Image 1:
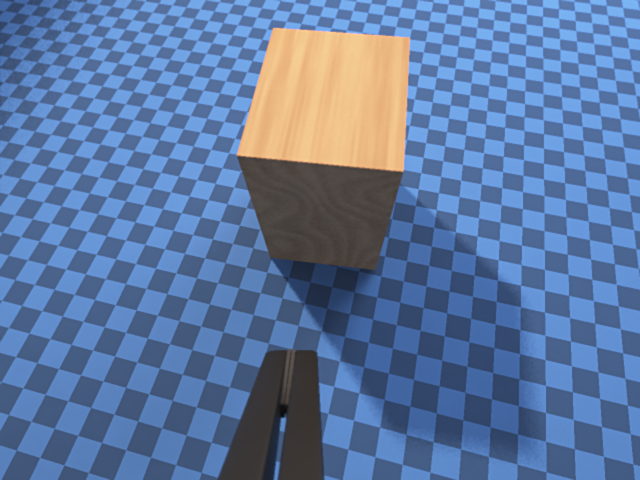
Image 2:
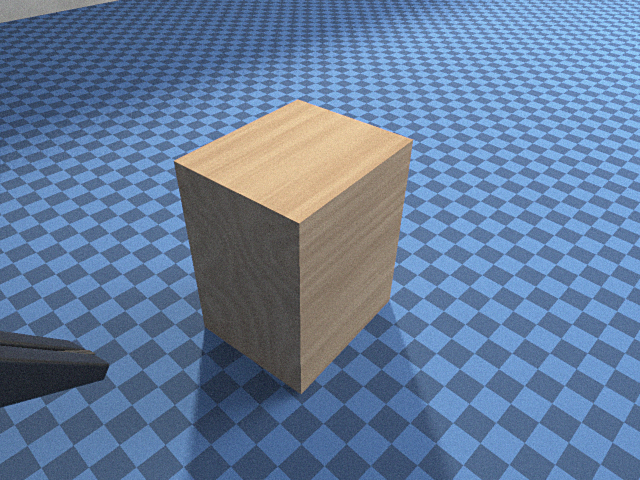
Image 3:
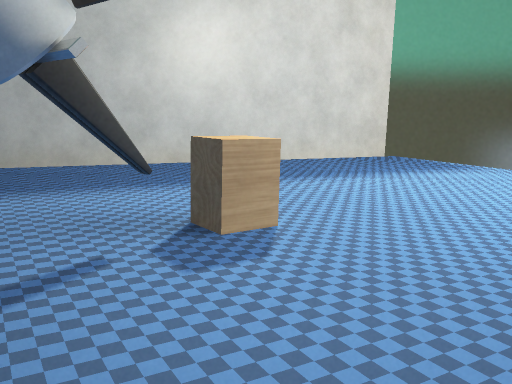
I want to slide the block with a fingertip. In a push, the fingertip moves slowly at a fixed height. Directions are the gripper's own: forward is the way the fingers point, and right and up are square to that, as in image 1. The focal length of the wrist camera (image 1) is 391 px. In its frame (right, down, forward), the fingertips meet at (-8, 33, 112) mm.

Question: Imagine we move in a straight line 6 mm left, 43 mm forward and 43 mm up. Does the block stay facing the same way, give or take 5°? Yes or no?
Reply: No

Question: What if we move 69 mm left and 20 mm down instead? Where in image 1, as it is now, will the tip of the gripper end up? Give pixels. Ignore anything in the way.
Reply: (67, 413)

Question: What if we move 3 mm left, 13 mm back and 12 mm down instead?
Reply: (277, 422)

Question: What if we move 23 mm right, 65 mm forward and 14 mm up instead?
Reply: (354, 238)
